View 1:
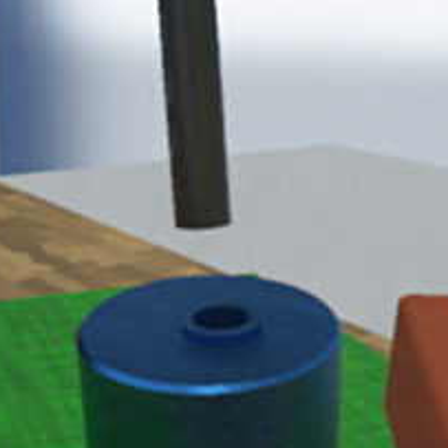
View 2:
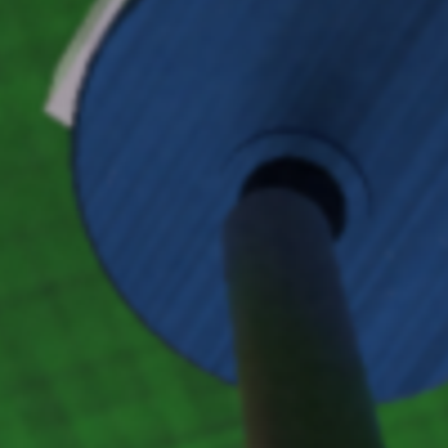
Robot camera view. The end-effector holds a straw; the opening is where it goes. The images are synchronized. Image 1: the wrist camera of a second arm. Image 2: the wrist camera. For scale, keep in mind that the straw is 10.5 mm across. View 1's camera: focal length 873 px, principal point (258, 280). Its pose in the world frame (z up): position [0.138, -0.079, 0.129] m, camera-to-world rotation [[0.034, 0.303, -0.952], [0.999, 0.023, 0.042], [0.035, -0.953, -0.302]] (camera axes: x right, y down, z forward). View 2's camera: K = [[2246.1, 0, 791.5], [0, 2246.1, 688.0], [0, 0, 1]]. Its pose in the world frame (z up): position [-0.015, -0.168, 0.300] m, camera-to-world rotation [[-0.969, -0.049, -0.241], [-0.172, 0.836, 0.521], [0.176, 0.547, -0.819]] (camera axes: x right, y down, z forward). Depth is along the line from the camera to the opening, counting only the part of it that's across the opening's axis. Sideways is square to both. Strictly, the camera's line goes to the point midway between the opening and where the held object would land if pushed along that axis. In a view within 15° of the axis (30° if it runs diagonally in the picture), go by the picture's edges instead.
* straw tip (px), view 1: (203, 224)
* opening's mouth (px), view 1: (221, 317)
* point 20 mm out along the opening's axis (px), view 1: (218, 217)
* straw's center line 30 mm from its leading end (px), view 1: (190, 55)
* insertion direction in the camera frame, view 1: [0.01, 0.92, 0.39]
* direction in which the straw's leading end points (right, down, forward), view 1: [0.06, 0.97, 0.24]
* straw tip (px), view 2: (276, 241)
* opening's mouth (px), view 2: (293, 208)
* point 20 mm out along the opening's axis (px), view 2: (273, 274)
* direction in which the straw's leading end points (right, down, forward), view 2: [-0.25, -0.47, 0.85]
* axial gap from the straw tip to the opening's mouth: 19 mm
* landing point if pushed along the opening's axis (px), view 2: (294, 182)
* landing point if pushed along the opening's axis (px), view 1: (206, 317)

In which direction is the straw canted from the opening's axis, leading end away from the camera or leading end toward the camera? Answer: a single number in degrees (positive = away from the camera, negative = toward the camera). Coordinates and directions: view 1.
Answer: -8.7

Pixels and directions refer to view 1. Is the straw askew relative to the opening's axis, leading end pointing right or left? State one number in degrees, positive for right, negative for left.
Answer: 2.3

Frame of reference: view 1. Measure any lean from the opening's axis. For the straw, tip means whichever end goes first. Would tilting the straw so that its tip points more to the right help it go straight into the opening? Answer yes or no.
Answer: no

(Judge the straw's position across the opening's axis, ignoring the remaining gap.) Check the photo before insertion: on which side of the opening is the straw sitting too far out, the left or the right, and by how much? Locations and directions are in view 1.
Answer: The left, 3 mm

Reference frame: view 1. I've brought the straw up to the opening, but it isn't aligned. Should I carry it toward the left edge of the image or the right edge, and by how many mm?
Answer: The right edge, 3 mm

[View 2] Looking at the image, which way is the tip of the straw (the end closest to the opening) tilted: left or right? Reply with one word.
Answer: left

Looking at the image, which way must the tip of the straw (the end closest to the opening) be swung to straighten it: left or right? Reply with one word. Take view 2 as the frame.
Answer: right

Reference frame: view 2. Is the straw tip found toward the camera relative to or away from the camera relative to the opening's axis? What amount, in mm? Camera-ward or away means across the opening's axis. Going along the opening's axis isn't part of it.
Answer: toward, 3 mm

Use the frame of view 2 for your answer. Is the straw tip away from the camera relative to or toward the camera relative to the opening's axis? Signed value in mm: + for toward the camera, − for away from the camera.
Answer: 3
